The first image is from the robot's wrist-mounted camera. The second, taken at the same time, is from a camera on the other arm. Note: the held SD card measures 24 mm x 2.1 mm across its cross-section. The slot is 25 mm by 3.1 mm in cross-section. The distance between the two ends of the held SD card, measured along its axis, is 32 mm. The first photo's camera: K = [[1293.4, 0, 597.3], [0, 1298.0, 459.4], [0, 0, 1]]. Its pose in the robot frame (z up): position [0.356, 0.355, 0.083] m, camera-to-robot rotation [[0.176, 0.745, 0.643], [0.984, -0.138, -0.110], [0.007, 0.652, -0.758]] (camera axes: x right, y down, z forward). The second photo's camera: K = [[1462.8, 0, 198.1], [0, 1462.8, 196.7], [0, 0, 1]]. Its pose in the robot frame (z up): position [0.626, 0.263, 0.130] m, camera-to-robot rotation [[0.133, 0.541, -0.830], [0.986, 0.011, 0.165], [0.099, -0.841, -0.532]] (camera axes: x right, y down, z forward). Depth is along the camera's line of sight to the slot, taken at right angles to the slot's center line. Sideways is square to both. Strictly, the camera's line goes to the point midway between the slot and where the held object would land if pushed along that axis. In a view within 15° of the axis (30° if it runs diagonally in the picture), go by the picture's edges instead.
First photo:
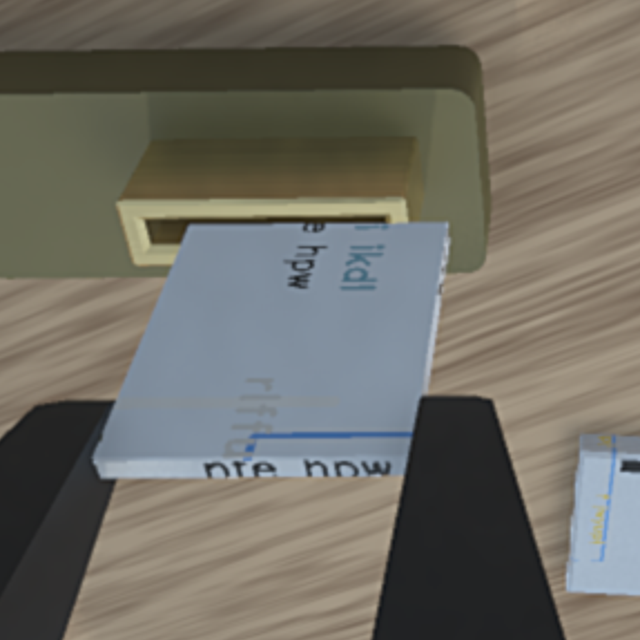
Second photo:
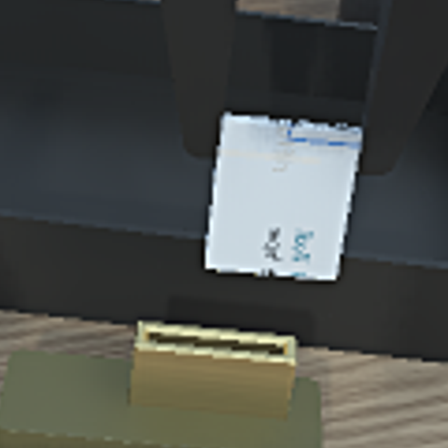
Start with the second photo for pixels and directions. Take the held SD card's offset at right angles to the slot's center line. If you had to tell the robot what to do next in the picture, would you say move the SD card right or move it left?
I'd say move it left.

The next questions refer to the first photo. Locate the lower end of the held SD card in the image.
(320, 232)

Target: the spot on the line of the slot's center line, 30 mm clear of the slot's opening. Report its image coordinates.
(200, 416)

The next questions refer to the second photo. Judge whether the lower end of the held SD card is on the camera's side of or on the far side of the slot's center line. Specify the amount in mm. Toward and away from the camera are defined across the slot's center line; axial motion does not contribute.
7.6 mm to the far side

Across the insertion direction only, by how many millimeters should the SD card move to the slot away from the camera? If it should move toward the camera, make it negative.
-7.6 mm

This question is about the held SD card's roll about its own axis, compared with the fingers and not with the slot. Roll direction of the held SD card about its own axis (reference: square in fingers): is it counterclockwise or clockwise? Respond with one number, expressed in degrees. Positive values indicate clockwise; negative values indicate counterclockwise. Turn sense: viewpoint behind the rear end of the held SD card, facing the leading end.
0.0

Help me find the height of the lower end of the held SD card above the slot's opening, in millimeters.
11.6

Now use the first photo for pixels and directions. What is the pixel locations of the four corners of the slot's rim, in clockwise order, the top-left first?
(141, 222), (384, 219), (388, 245), (148, 248)

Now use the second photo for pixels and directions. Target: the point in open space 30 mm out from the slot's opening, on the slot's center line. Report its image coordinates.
(234, 202)

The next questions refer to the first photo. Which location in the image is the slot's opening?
(265, 234)

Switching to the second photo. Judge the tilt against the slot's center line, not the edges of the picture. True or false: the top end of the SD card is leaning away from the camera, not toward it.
False

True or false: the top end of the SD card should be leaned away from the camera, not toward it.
True

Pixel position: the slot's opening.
(216, 340)

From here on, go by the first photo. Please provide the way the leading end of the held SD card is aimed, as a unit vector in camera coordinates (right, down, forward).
[0.00, -0.68, 0.73]

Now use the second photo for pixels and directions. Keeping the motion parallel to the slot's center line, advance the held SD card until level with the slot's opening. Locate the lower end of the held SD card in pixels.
(262, 322)

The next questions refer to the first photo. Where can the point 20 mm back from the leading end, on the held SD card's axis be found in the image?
(282, 367)

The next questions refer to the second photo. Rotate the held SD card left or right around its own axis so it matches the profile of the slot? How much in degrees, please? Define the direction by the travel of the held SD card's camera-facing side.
0.0 deg

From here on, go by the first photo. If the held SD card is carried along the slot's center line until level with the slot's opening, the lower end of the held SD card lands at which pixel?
(338, 172)

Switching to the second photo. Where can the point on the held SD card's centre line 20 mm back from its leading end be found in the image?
(283, 181)

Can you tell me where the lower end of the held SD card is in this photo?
(269, 271)

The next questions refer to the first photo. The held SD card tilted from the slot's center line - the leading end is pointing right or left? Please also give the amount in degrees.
0.6 deg left

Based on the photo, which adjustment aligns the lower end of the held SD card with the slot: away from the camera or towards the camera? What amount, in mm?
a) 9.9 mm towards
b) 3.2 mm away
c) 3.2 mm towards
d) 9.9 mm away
d
